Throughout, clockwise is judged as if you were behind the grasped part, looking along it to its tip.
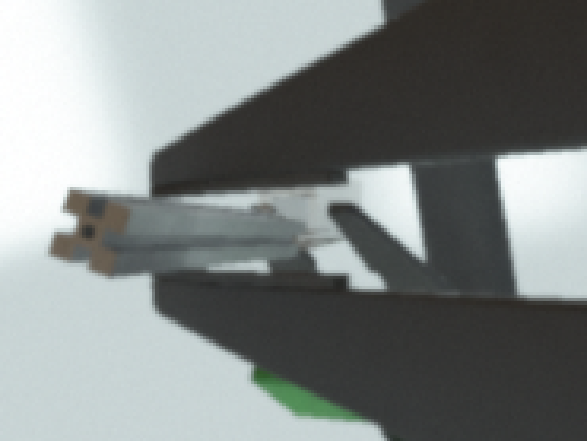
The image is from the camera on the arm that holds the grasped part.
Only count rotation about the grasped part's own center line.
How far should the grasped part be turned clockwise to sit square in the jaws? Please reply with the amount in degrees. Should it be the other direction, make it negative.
-19.8
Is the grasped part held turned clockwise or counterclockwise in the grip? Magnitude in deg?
19.8 deg clockwise
